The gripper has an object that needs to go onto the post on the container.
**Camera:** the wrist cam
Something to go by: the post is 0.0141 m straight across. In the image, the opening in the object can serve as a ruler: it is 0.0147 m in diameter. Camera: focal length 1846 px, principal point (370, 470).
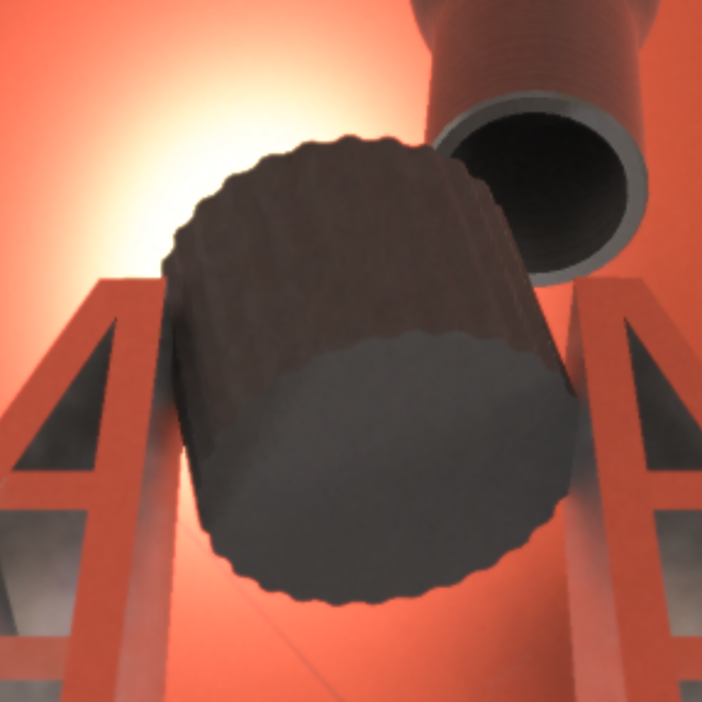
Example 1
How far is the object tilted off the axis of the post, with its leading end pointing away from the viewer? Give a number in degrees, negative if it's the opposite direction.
-6

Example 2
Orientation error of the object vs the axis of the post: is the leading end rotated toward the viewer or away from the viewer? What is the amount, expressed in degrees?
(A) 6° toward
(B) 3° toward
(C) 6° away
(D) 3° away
A

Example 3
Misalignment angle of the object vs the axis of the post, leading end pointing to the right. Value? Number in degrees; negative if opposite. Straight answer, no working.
-16
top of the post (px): (533, 195)
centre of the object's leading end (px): (335, 281)
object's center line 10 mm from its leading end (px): (371, 403)
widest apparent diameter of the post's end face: 230 px
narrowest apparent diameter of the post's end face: 196 px
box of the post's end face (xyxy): [419, 93, 648, 289]
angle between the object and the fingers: 12°
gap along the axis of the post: 10.6 mm
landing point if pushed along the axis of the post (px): (350, 183)
